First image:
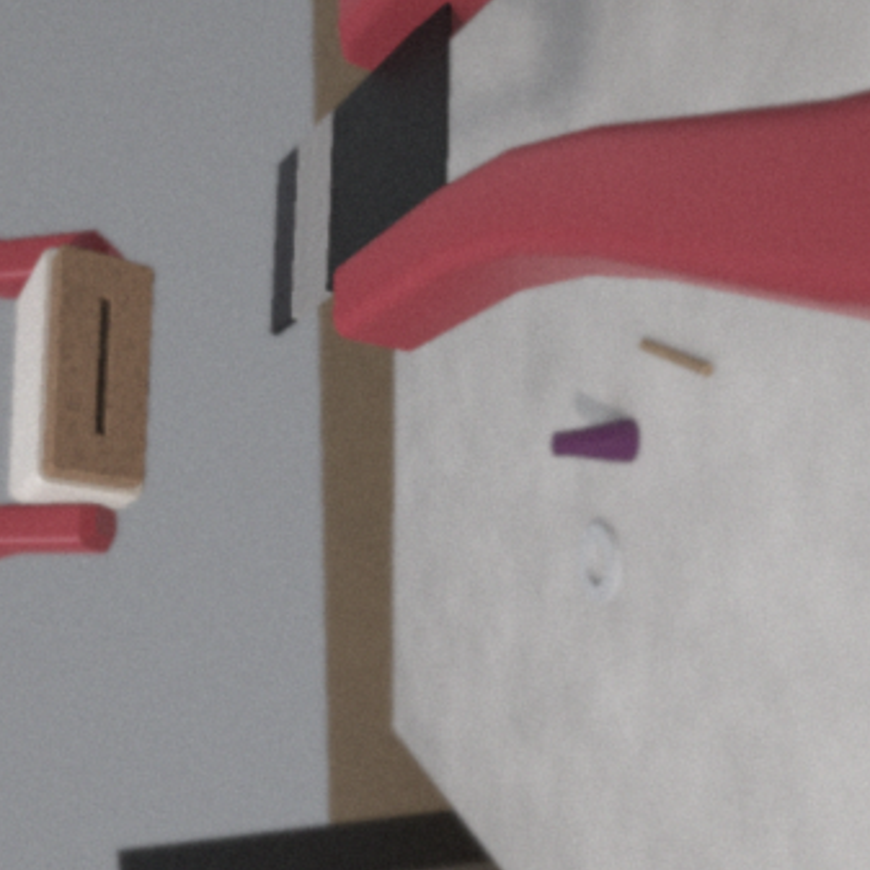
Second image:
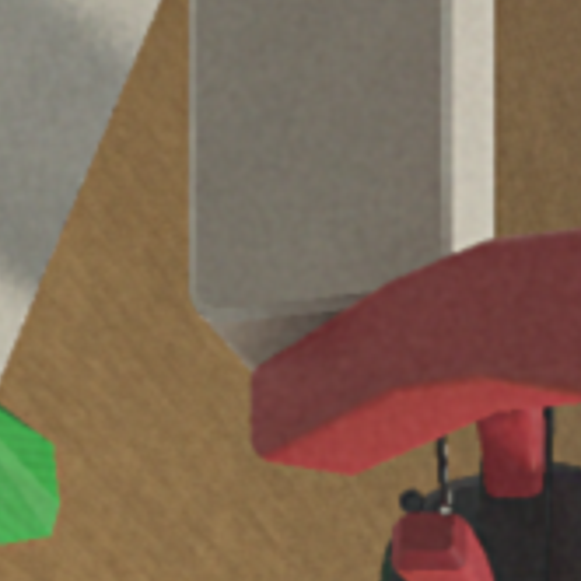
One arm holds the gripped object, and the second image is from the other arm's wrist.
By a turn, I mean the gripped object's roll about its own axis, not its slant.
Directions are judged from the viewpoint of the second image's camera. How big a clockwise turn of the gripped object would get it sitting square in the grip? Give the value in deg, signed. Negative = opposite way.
+6
